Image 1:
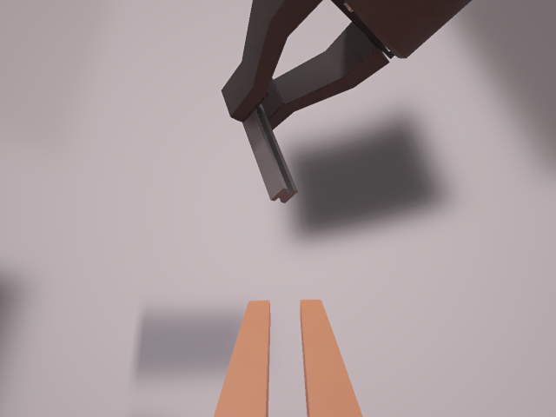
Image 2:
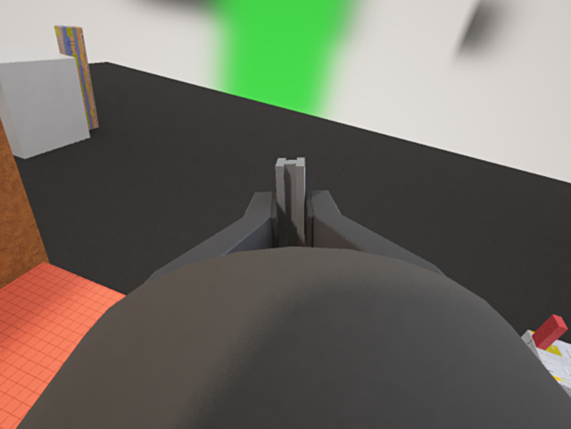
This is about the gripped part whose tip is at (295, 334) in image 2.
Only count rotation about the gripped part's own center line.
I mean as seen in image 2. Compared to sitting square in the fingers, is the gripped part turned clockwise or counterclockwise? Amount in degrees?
Clockwise, 4.4°
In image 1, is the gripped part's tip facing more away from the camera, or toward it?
Toward
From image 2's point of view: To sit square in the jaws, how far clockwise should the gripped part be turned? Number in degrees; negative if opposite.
-4.4
